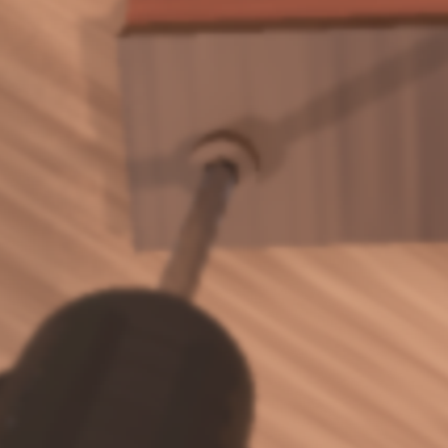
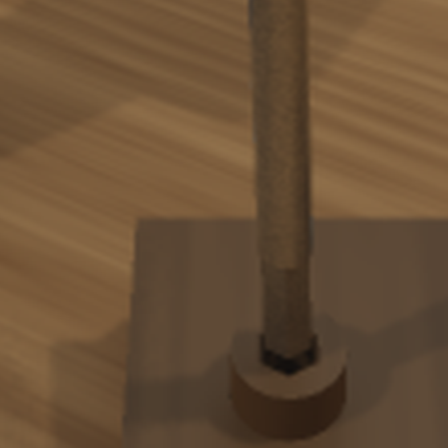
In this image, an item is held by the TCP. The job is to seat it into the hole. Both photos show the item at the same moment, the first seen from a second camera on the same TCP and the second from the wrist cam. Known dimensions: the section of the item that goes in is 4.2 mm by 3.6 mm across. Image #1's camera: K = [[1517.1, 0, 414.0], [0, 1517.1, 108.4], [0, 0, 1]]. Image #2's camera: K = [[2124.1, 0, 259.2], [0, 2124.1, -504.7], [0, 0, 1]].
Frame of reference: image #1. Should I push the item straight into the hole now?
Yes. It's lined up and straight, so guide it straight in.
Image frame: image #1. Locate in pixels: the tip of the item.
[219, 178]
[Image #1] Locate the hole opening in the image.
[221, 174]
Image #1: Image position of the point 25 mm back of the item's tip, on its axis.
[192, 250]
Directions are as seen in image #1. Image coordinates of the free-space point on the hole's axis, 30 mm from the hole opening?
[194, 260]
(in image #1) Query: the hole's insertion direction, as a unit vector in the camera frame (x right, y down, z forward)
[-0.03, -0.27, 0.96]
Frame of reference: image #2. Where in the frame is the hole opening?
[289, 348]
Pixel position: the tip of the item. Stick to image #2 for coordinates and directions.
[287, 338]
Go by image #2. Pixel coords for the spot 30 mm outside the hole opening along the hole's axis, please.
[291, 57]
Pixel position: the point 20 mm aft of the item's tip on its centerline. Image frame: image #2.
[282, 149]
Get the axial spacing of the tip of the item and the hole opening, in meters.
0.0013 m
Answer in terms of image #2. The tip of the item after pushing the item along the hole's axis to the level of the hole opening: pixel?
[287, 349]
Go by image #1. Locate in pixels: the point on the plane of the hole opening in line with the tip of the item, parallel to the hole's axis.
[220, 175]
